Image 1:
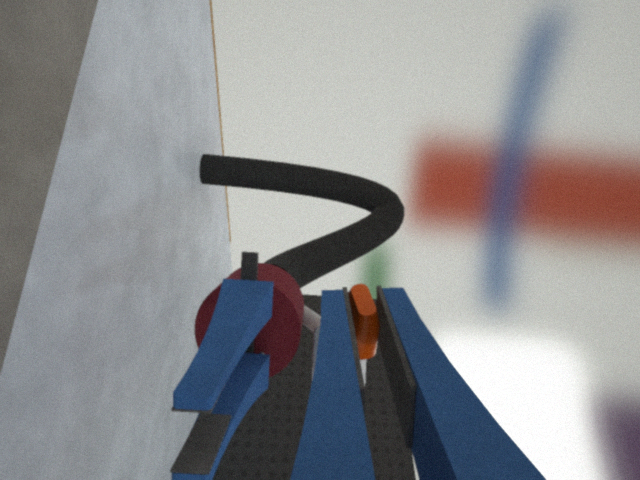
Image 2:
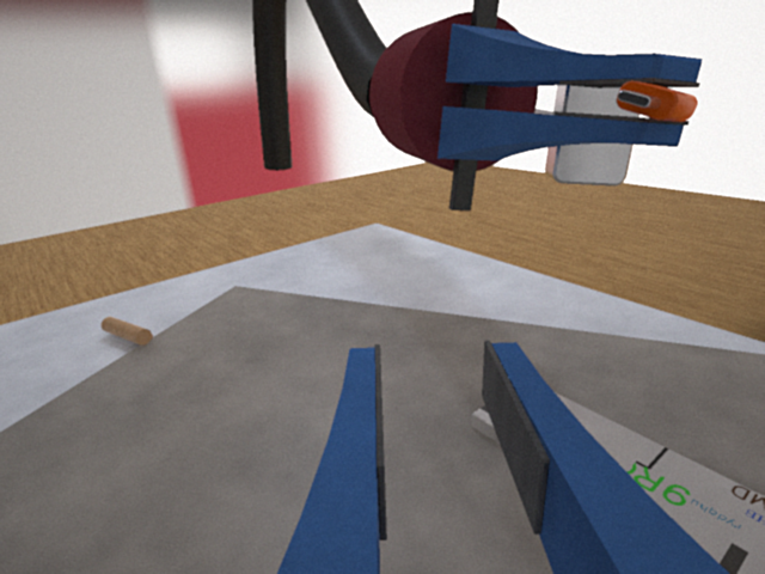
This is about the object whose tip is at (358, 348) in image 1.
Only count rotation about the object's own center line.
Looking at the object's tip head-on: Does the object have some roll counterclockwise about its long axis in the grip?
No
